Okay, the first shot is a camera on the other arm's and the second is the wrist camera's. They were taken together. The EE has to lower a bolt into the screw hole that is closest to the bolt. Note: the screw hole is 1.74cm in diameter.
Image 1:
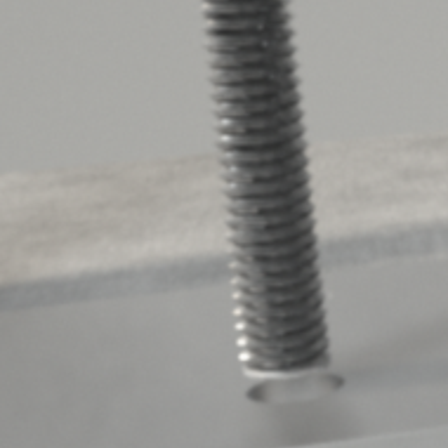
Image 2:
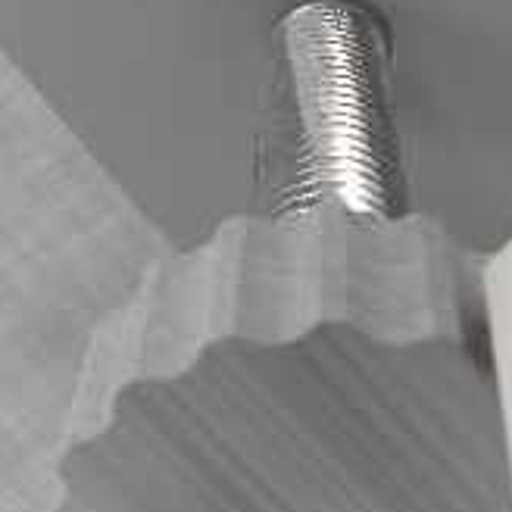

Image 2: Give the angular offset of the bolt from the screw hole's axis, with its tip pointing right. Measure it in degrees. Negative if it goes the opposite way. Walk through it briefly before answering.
Tip at (327, 57)
50 mm back along its center line: (329, 237)
If it were straight, that would be at (329, 219)
The difference has a component of 0.1 px right
At about 10.61 px/mm, that's 0.1 / 10.61 = 0.0 mm
Its tail end leans asin(0.0 / 50) = 0° that way
=> 0
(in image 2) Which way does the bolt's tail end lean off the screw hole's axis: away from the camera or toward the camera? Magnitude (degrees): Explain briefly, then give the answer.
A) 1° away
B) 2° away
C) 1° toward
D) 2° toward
Tip at (327, 57)
50 mm back along its center line: (329, 237)
If it were straight, that would be at (329, 219)
The difference has a component of 17.8 px away from the camera
At about 9.61 px/mm, that's 17.8 / 9.61 = 1.9 mm
Its tail end leans asin(1.9 / 50) = 2° that way, so its tip points toward the camera
=> B
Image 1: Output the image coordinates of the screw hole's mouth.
(295, 387)
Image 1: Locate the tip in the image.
(287, 367)
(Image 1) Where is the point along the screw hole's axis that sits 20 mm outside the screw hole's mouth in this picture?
(279, 279)
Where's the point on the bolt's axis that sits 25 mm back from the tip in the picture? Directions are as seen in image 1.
(271, 230)
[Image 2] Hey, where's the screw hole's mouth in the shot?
(331, 54)
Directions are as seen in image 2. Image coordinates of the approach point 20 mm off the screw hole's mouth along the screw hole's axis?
(332, 105)
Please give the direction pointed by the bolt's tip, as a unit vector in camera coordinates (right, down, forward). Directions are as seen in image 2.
[0.00, -0.49, 0.87]
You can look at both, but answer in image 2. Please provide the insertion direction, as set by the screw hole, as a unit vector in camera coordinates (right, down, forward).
[0.00, -0.46, 0.89]
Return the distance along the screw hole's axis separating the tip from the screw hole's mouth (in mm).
3.8 mm
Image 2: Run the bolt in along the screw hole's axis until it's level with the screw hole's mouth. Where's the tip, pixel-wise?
(327, 48)
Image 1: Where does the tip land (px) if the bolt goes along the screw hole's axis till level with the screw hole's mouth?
(290, 388)
